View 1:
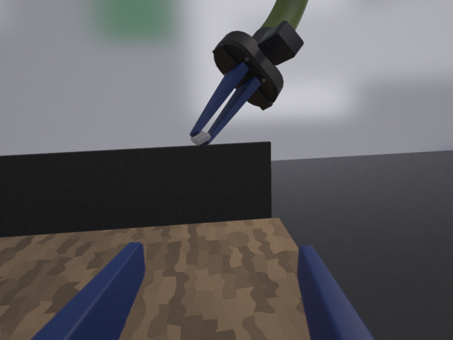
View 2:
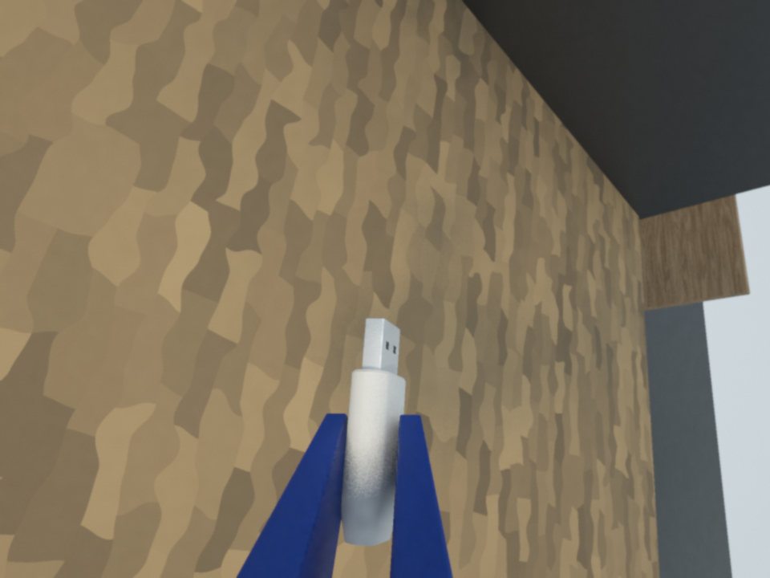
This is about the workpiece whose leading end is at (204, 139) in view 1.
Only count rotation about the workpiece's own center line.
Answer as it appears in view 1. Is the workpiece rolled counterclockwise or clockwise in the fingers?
clockwise
